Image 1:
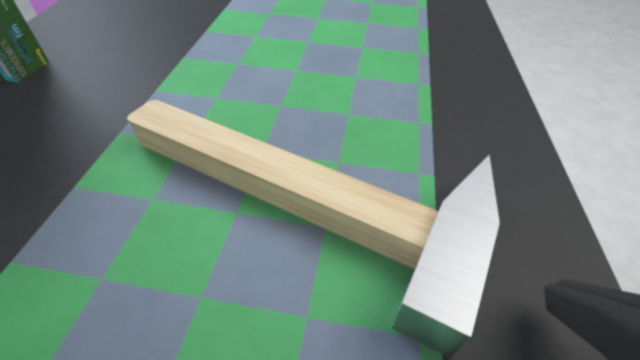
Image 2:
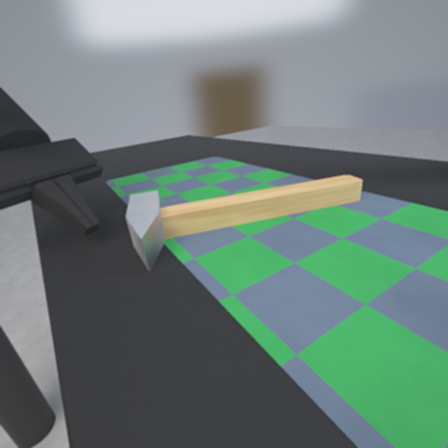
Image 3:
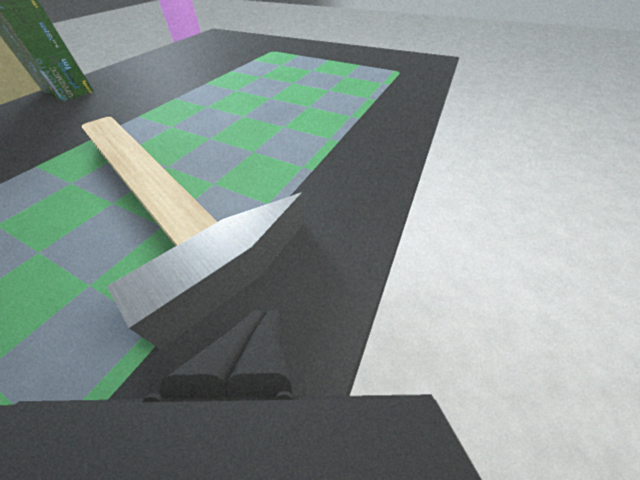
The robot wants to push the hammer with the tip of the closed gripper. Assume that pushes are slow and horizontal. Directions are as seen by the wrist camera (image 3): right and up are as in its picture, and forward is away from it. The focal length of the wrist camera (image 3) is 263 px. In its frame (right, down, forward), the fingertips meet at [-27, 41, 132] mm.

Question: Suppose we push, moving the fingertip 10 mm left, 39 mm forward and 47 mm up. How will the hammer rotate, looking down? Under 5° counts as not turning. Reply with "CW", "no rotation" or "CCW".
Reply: CCW

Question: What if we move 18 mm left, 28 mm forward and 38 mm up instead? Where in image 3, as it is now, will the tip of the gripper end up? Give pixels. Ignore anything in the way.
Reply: [246, 246]
